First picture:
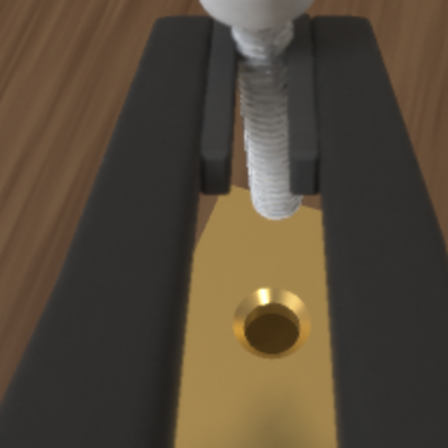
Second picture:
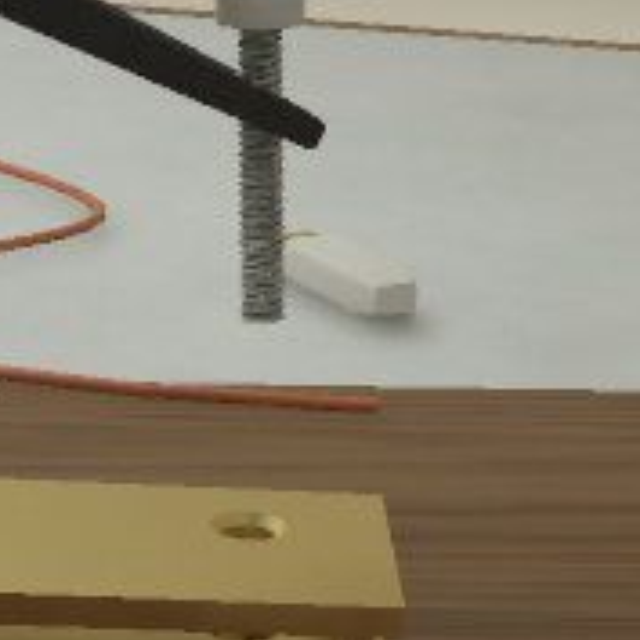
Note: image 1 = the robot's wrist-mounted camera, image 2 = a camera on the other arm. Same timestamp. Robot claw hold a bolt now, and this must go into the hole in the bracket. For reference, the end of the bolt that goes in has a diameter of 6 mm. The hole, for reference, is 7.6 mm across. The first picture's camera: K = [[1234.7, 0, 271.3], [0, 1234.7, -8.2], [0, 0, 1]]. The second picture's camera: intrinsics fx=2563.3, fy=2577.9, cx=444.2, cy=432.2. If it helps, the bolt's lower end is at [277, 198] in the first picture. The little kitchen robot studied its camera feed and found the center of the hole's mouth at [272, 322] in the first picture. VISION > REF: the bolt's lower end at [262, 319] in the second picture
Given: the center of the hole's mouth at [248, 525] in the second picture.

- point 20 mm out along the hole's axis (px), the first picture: [272, 240]
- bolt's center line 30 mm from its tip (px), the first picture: [262, 35]
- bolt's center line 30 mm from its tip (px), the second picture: [260, 86]
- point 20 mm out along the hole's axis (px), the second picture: [256, 381]
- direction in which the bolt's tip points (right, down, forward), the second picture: [-0.01, 0.95, 0.30]
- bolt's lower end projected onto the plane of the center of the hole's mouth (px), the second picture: [249, 527]
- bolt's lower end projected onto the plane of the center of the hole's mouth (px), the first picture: [276, 322]
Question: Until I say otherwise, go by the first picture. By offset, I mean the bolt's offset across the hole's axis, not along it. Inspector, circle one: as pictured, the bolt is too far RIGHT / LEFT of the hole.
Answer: Right
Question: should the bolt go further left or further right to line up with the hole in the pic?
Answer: further left
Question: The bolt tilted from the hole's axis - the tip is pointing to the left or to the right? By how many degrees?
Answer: right, 3°
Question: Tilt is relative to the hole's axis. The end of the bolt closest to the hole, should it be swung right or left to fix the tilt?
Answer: It should be swung left.
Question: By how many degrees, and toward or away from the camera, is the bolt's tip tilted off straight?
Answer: 3 degrees, away from the camera.
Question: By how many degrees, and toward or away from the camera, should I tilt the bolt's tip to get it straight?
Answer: 3 degrees, toward the camera.
